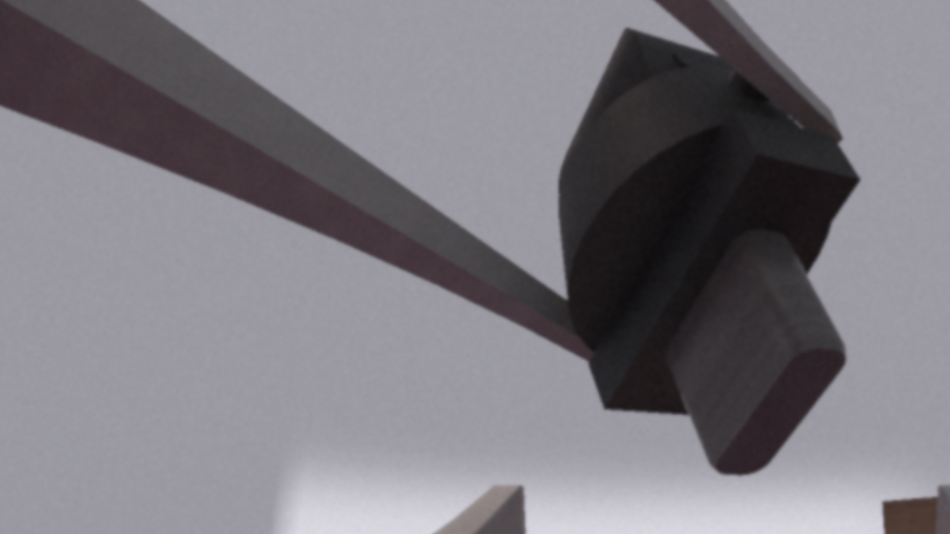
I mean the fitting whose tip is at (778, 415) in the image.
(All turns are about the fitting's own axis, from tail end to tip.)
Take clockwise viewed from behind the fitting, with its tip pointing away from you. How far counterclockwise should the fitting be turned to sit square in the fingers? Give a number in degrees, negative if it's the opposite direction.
16

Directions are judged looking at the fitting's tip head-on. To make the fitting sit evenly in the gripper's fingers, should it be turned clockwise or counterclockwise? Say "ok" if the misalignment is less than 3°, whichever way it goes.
Clockwise

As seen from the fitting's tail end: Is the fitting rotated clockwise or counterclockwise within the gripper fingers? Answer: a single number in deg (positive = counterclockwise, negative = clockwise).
-16

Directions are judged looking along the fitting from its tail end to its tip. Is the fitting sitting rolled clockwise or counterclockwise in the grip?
Clockwise
